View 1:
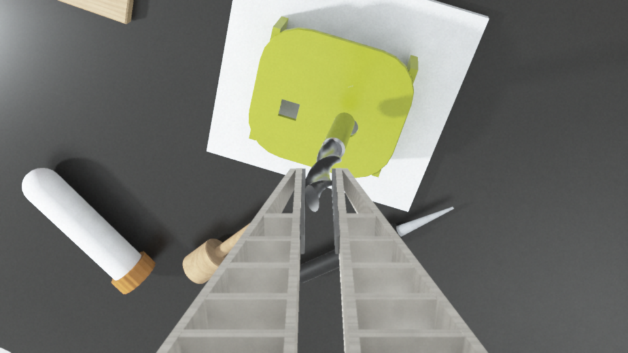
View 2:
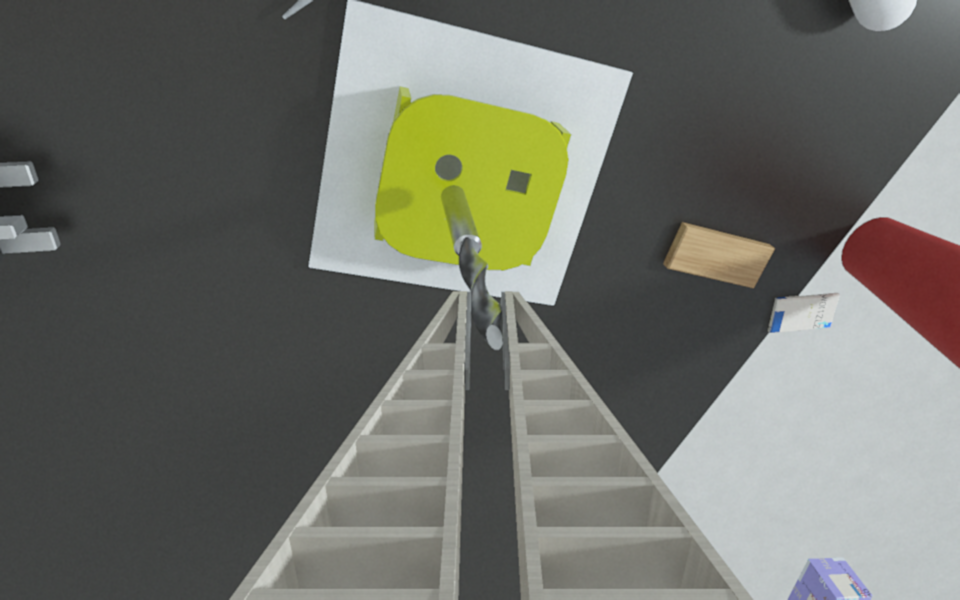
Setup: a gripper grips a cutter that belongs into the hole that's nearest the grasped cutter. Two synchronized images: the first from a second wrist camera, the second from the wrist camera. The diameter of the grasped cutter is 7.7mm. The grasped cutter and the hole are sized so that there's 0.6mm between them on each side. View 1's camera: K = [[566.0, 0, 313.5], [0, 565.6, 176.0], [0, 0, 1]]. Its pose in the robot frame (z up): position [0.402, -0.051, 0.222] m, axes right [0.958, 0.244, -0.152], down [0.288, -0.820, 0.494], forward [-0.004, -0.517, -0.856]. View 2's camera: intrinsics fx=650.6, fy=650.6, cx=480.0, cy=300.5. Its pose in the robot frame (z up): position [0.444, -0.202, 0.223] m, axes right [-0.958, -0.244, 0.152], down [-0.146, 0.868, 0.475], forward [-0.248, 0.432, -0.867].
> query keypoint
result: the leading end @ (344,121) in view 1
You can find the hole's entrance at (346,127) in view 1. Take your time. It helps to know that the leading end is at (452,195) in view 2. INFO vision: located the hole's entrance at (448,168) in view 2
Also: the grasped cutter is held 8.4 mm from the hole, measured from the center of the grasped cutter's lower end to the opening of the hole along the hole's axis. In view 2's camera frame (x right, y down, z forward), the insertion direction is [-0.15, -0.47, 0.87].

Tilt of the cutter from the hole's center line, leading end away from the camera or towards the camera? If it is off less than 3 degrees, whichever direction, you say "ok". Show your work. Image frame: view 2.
If it were straight, the cutter would be seen about 20° from end-on
It's seen about 28° from end-on
Its rear end leans 28 - 20 = 8° away from the camera, so its leading end points towards the camera
Answer: Towards

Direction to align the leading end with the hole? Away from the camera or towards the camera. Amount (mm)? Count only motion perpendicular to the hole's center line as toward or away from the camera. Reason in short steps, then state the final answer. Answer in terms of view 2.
View 2: leading end at (452,195), hole at (448,168)
View 1: leading end at (344,121), hole at (346,127)
Let g be the gap along the axis, d the offset away from view 2's camera, and s the offset to the right in view 2
s ≈ -1.7 mm
In view 2 it looks 8.2 mm out along the axis: 0.31 g + 0.95 d + 0.01 s = 8.2
In view 1 it looks -1.8 mm out along the axis: 0.43 g - 0.79 d + 0.43 s = -1.8
Solving: g = 8.4 mm, d = 5.9 mm
Answer: Towards, 5.9 mm
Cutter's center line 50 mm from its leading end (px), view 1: (324,170)
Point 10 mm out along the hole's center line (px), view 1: (344,138)
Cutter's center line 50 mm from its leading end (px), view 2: (479,286)
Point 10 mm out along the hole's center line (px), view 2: (452,177)
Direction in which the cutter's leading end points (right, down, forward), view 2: [-0.17, -0.59, 0.79]
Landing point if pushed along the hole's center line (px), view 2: (449,186)
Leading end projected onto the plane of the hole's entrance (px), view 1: (346,113)
